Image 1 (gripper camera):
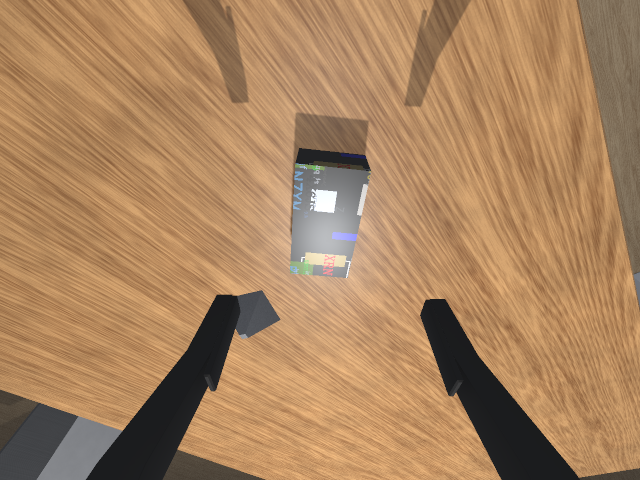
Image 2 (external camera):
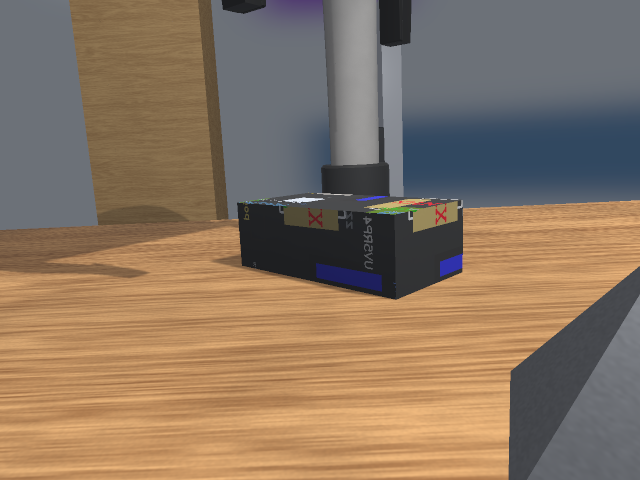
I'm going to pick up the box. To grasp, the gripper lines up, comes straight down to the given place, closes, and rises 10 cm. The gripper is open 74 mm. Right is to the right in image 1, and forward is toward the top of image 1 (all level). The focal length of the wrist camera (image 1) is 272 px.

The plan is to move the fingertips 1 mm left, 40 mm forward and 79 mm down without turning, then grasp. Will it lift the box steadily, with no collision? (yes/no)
no

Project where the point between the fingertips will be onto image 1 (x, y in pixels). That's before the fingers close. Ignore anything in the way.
(327, 145)

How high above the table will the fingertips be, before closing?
6 mm

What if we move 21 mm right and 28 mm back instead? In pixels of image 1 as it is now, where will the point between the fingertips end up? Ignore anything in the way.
(375, 346)
